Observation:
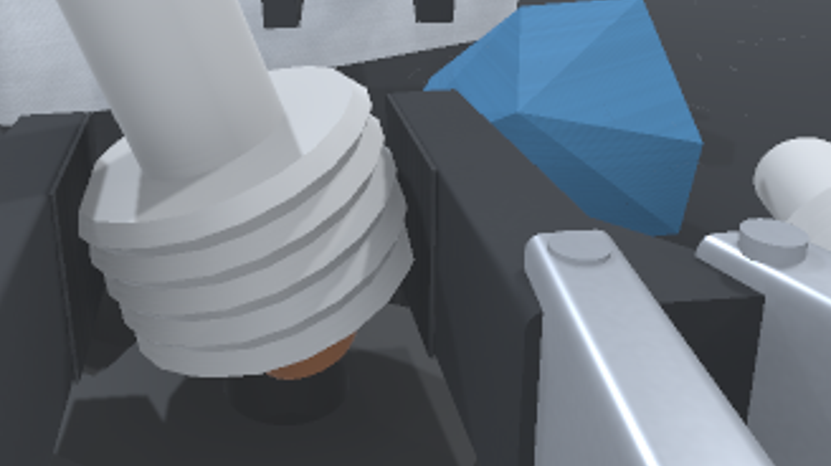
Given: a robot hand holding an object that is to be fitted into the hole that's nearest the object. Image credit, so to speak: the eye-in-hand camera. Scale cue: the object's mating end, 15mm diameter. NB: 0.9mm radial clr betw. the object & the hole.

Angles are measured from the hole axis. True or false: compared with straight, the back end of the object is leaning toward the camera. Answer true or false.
true
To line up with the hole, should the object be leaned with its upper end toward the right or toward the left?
Its upper end should be leaned toward the right.
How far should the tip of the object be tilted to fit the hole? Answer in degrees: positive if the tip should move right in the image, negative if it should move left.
-19.2°
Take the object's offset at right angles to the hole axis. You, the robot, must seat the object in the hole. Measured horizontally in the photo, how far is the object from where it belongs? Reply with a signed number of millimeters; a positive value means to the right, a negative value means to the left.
+3 mm
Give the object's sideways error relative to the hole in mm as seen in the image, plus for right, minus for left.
+3 mm
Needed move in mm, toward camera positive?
2 mm
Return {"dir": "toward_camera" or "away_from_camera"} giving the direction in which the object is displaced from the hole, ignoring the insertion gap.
{"dir": "away_from_camera"}
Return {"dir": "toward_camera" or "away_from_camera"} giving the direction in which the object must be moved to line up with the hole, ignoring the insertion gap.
{"dir": "toward_camera"}
